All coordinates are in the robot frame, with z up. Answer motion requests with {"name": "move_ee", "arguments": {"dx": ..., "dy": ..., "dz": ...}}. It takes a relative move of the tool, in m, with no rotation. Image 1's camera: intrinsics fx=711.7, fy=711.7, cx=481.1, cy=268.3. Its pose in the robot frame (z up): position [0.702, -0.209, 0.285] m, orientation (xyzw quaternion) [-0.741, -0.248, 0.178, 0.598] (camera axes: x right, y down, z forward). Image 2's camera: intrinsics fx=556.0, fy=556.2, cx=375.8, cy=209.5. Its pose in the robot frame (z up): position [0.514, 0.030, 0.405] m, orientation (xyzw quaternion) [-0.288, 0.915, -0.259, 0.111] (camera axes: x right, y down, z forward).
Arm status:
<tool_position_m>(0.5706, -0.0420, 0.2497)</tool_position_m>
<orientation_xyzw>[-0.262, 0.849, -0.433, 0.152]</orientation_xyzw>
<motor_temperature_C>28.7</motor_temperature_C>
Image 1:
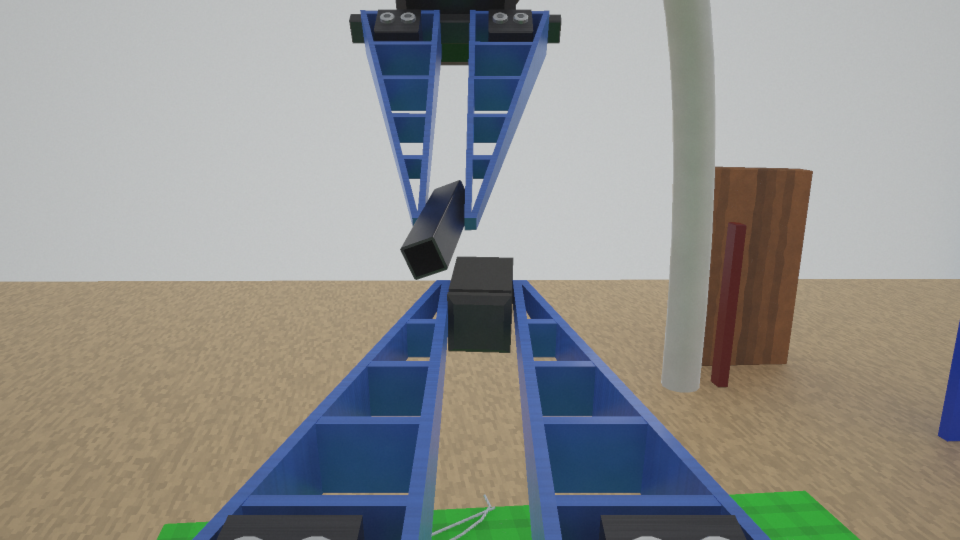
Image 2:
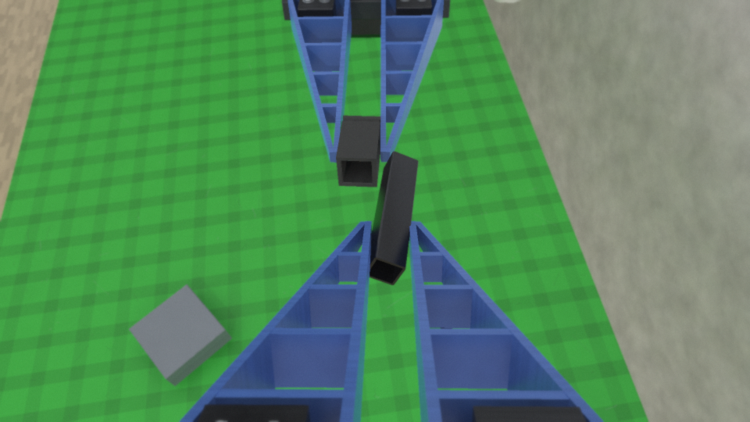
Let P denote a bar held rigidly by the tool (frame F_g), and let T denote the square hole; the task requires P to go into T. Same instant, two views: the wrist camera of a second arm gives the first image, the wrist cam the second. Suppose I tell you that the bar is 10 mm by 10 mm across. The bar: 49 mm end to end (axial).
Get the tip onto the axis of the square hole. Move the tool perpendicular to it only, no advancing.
{"name": "move_ee", "arguments": {"dx": 0.0133, "dy": 0.0095, "dz": -0.0054}}
